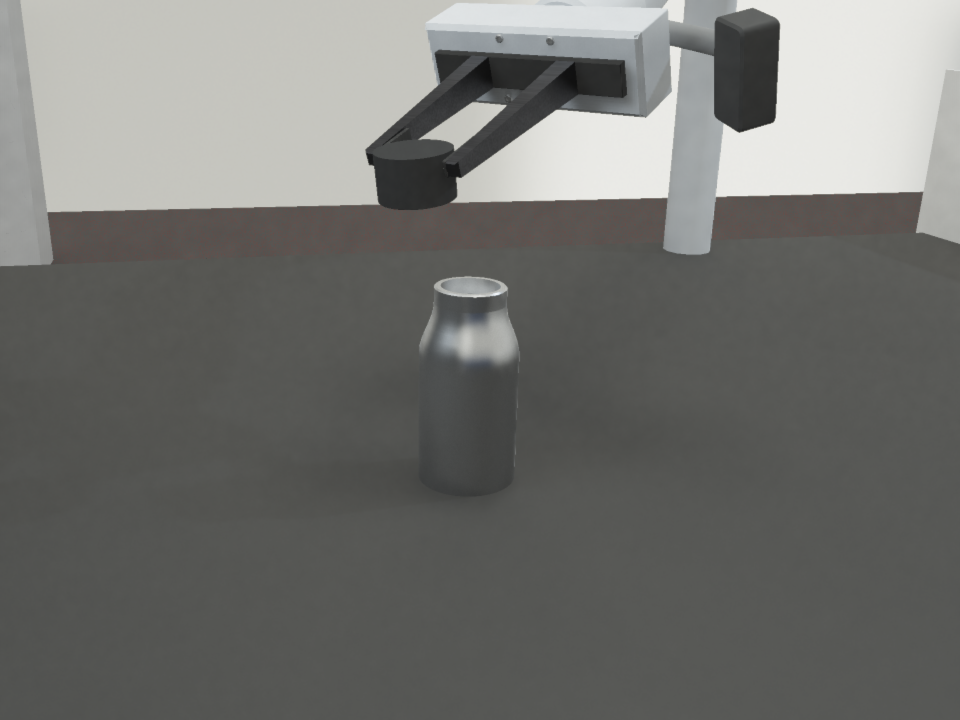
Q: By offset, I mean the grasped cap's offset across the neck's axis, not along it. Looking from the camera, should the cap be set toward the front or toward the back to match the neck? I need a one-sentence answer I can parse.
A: It should be set toward the front.
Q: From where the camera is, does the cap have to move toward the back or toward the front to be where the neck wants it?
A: front
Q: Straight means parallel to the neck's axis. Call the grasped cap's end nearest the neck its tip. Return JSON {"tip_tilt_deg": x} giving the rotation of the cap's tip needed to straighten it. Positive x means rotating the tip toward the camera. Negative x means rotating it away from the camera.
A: {"tip_tilt_deg": 6.6}
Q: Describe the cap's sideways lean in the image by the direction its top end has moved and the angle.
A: Left, 5.2°
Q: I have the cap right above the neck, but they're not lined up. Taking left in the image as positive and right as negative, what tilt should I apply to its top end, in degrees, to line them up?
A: -5.2°
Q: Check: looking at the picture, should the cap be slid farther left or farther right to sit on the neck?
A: Farther right
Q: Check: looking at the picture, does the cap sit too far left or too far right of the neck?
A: Too far left
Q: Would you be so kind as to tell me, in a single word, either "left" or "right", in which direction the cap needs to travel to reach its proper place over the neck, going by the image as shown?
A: right
